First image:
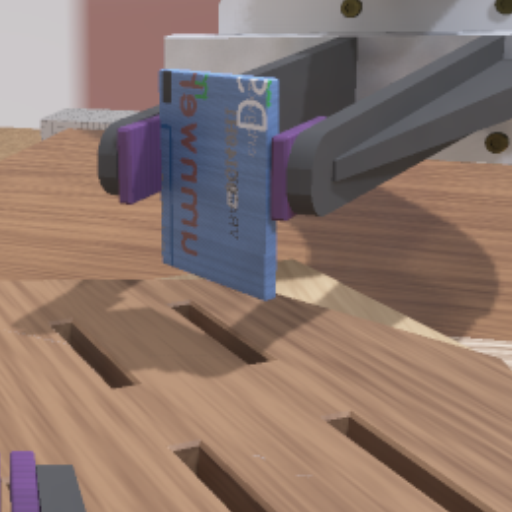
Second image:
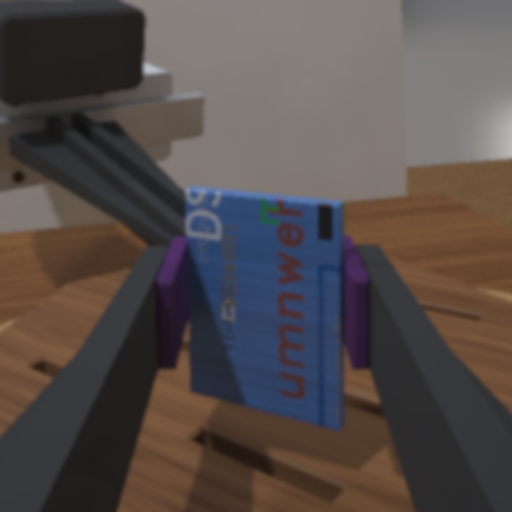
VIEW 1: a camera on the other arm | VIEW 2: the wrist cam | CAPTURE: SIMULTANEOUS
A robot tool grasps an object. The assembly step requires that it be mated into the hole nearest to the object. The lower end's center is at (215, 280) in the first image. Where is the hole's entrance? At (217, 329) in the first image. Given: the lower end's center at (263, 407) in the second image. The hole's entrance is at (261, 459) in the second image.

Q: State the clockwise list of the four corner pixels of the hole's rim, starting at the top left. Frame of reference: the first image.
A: (170, 304), (189, 301), (272, 359), (250, 363)
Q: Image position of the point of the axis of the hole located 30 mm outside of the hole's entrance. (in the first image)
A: (222, 142)
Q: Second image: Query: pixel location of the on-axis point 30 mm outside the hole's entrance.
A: (251, 263)
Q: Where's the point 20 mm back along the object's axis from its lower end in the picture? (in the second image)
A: (262, 276)
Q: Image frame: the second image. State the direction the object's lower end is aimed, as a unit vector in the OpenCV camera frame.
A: [0.02, 1.00, 0.09]
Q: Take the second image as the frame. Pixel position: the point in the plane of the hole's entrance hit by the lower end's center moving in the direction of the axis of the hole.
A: (266, 460)
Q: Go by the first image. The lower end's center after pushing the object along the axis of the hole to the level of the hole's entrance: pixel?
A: (213, 328)
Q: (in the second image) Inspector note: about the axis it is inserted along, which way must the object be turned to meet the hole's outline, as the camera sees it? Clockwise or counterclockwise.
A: clockwise
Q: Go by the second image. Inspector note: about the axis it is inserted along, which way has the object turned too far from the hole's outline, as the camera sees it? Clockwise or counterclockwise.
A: counterclockwise
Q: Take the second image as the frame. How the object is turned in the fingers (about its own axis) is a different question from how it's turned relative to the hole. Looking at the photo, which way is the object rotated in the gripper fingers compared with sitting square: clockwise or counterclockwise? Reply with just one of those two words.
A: clockwise
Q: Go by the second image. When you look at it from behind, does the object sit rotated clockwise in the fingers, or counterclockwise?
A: clockwise
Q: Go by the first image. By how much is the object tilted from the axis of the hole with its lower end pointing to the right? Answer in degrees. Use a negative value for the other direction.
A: +2
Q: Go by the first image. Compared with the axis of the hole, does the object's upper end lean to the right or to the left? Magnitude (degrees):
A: 2° left
